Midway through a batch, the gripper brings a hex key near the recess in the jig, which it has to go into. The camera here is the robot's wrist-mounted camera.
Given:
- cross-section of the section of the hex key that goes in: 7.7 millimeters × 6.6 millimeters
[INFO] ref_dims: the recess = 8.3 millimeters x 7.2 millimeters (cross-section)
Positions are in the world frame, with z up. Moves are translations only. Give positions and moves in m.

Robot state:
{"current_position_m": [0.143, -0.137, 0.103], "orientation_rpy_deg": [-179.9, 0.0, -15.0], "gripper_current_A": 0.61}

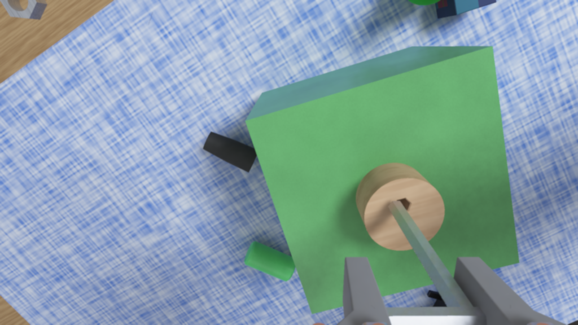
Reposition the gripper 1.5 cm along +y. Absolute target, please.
[0.143, -0.122, 0.103]

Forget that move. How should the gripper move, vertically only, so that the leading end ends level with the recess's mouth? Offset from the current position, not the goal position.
[0.000, 0.000, -0.002]
